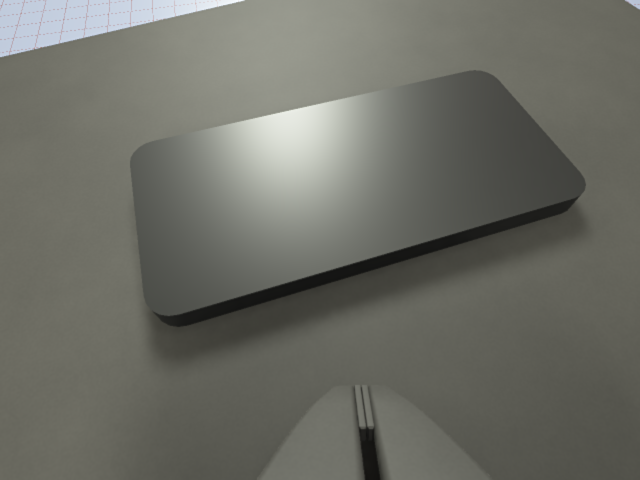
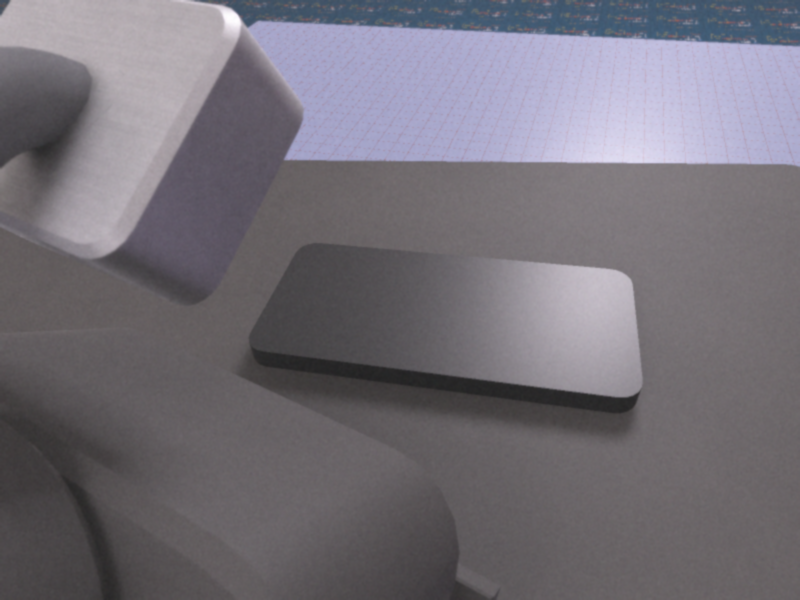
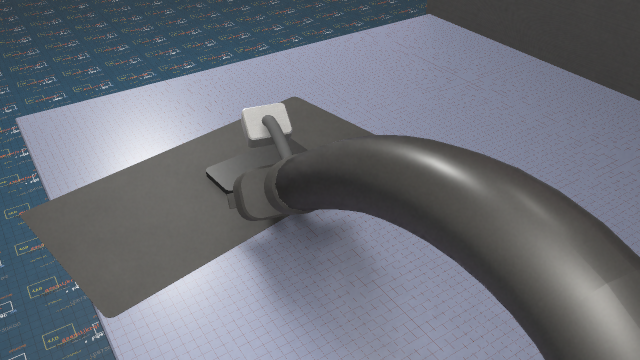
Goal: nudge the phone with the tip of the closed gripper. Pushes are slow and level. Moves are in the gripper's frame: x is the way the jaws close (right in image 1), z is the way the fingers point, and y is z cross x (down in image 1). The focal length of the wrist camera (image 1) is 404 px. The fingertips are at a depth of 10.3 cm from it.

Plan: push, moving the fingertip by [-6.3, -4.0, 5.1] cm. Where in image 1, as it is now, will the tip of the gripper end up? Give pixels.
[164, 193]

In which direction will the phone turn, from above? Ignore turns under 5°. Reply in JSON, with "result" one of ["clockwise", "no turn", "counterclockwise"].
{"result": "clockwise"}
